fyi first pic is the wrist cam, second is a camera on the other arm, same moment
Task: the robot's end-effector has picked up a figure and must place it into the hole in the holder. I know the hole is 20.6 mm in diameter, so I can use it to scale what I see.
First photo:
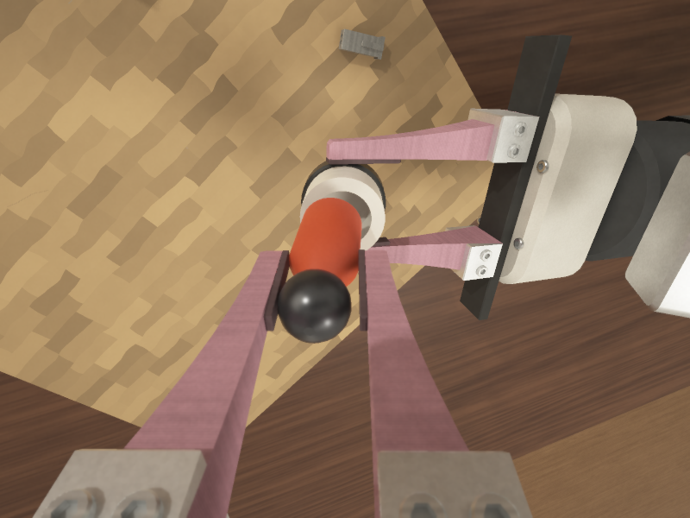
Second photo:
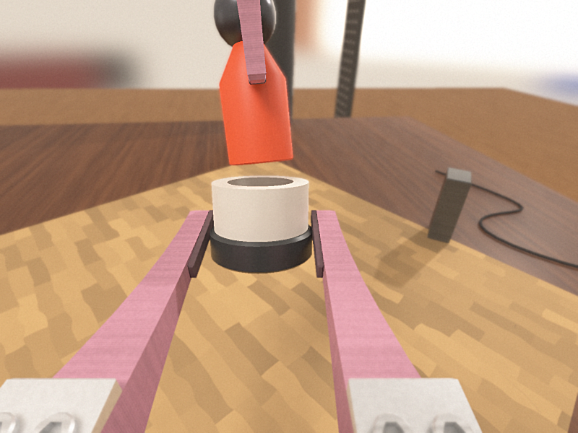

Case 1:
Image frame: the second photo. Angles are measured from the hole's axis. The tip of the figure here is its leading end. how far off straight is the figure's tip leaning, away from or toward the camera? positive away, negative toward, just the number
-3°

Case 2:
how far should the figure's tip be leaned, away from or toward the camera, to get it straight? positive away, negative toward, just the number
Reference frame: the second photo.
+3°

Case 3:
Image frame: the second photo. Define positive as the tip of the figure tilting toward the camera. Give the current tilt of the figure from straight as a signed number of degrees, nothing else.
3

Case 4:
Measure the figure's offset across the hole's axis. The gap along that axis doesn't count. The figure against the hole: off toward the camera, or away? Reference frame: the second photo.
away

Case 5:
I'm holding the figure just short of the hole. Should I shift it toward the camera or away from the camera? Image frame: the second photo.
I should shift it toward the camera.

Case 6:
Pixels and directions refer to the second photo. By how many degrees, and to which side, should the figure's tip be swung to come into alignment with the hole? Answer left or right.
5 degrees, left
